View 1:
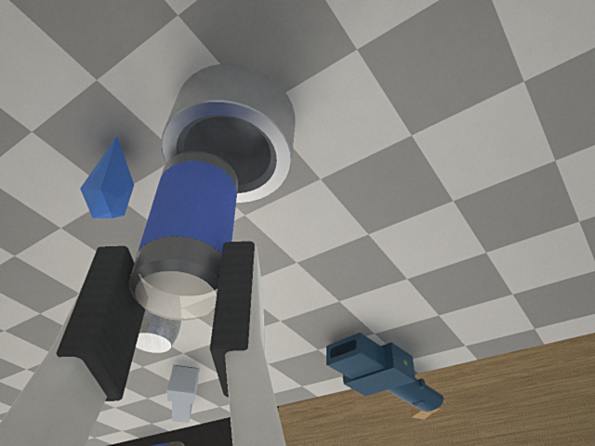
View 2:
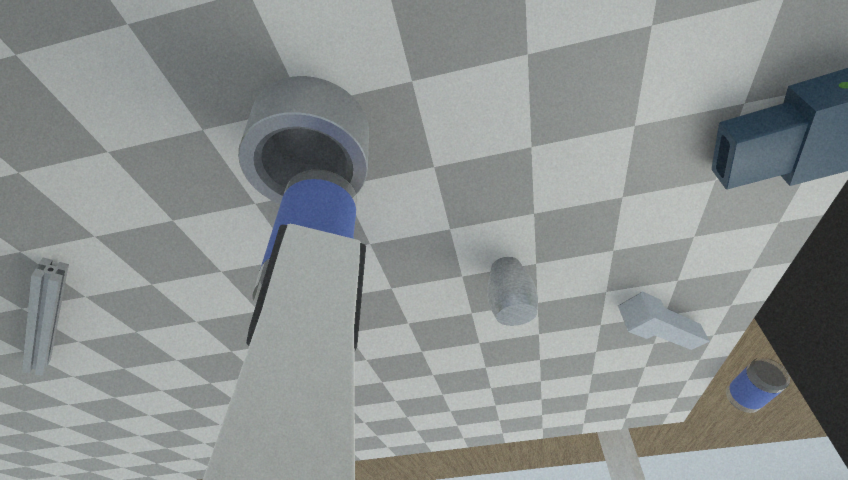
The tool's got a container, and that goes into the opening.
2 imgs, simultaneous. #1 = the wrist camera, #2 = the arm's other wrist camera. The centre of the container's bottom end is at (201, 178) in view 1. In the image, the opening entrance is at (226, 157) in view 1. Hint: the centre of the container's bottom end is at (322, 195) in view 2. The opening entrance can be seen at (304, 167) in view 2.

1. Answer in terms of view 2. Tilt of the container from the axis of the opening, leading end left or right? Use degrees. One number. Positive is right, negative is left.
+3
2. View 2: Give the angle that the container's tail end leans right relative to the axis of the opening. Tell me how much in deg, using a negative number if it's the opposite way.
-3
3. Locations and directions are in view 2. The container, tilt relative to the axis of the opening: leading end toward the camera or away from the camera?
Away
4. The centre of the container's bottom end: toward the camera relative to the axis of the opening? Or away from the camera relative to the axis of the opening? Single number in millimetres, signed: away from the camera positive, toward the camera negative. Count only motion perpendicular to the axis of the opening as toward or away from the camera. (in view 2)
+10
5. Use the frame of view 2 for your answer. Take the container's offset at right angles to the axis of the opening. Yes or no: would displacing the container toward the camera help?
Yes
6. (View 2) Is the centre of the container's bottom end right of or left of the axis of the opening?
Right
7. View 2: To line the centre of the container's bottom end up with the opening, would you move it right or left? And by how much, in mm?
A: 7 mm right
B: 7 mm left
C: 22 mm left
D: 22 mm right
B
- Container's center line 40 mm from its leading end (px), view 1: (181, 273)
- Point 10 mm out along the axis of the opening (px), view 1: (221, 178)
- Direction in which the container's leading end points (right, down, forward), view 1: [-0.02, -0.69, 0.72]
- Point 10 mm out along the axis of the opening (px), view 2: (300, 188)
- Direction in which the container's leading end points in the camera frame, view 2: [-0.02, -0.69, 0.72]
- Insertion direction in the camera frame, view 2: [-0.05, -0.75, 0.66]
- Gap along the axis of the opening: 1 mm
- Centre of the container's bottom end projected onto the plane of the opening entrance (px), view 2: (322, 192)
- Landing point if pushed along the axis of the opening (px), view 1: (201, 175)
